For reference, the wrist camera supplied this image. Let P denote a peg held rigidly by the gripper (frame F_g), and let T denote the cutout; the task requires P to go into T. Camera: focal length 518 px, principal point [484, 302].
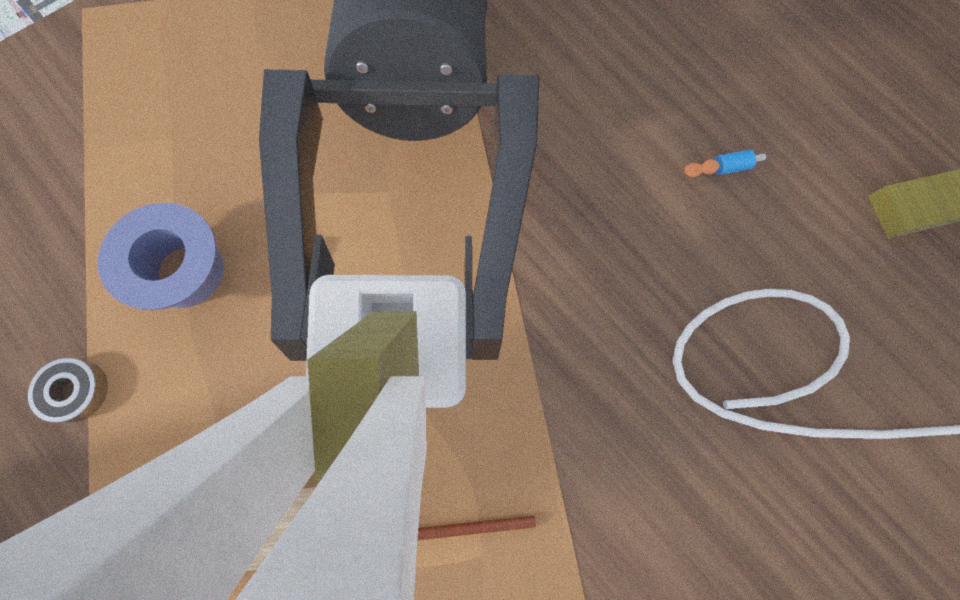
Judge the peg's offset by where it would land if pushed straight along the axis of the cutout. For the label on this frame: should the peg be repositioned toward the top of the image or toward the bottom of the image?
Top
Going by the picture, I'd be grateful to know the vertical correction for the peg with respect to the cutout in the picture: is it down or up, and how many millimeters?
Up, 5.7 mm
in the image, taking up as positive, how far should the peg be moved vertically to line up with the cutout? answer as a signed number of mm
+5.7 mm
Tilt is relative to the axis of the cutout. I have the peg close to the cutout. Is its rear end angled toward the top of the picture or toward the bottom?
Bottom
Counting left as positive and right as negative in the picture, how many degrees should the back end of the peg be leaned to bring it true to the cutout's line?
-2.6°
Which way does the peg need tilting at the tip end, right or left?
Left
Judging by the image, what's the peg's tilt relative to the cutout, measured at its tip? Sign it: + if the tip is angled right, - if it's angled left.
2.6°
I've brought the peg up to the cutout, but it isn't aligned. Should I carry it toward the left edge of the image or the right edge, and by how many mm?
The left edge, 4.9 mm
